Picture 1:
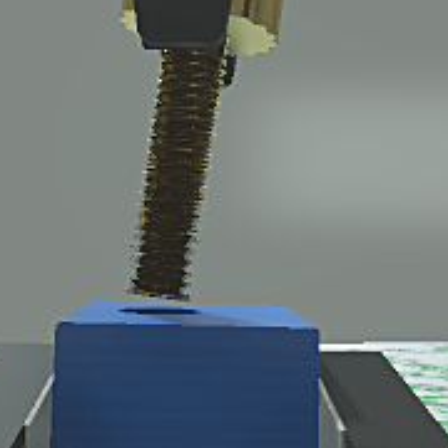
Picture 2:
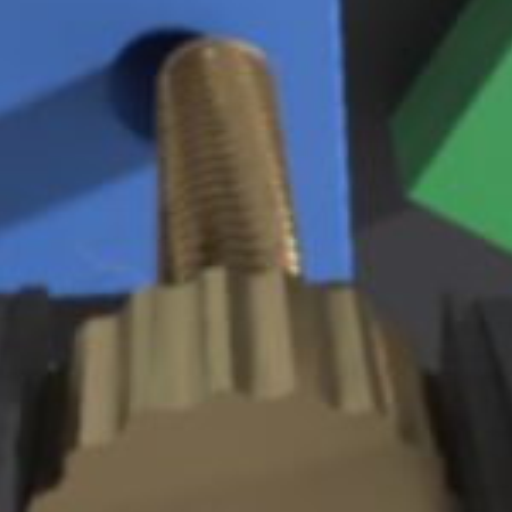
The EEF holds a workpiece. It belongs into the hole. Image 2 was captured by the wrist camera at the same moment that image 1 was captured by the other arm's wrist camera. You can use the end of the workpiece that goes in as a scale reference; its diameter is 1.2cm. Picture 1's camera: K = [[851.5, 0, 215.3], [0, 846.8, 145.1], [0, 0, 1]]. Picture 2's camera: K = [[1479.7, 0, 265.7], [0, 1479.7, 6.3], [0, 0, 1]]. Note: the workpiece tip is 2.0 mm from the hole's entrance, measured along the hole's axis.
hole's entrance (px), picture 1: (160, 311)
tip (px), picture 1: (156, 296)
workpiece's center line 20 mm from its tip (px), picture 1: (174, 183)
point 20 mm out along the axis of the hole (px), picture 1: (164, 191)
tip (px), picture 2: (216, 87)
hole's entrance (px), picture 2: (168, 90)
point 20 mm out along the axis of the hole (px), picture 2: (156, 182)
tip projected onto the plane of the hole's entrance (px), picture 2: (217, 79)
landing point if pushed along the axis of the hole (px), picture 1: (156, 308)
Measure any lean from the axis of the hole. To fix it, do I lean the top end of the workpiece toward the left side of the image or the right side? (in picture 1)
Left side
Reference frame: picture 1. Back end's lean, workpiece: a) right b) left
a
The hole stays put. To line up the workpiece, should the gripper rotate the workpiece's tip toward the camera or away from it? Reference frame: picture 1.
Rotate the tip 3° away from the camera.
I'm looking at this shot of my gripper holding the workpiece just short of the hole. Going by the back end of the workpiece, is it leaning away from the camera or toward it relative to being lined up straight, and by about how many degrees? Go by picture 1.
Away from the camera, 3°
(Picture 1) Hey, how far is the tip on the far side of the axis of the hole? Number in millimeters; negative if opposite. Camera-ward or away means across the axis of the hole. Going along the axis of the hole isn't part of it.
4.9
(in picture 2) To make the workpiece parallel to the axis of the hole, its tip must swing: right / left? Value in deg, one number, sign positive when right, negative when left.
4
